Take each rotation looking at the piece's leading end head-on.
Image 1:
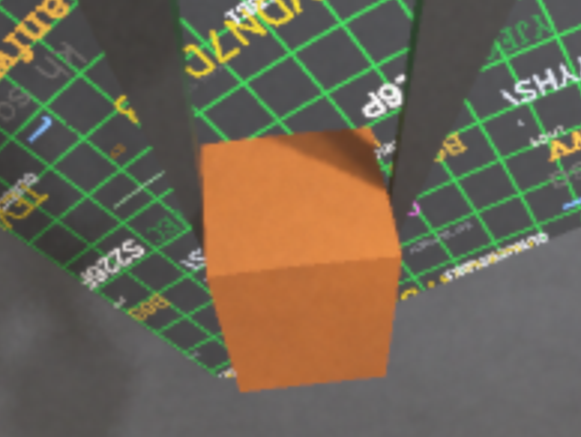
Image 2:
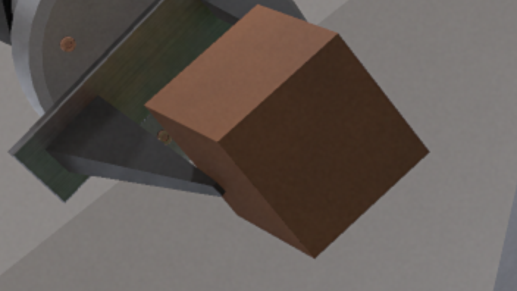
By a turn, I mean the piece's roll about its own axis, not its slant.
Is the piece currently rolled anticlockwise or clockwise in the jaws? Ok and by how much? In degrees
6° clockwise
